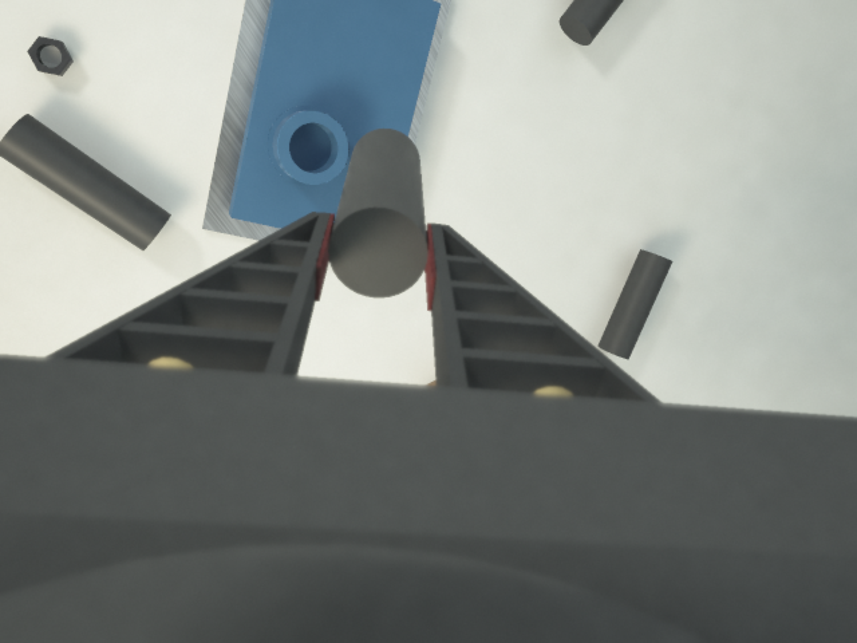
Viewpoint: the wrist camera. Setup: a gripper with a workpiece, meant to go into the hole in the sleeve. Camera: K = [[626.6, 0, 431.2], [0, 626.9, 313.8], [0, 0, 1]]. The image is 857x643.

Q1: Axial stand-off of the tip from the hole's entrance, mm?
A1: Unclear when looking along the axis: probably 80 to 109 mm. A look from the side would settle it.
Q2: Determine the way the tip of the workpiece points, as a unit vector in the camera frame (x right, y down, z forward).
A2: [-0.04, -0.50, 0.87]
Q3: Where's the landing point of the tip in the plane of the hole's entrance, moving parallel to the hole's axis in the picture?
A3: (324, 149)
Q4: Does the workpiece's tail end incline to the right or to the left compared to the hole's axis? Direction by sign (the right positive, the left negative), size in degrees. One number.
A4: -18
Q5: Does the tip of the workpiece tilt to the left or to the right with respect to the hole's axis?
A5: Right
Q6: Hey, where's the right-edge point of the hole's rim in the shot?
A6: (337, 147)
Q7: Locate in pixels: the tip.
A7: (385, 163)
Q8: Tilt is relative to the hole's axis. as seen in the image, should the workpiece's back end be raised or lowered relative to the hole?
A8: it should be raised.
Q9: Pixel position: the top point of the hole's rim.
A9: (312, 122)
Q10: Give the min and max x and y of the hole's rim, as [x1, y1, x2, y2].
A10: [289, 123, 337, 173]
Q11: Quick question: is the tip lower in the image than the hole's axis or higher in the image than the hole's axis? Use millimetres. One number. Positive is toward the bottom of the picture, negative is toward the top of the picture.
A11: 1
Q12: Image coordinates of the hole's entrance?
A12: (313, 148)
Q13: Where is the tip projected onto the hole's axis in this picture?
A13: (371, 161)
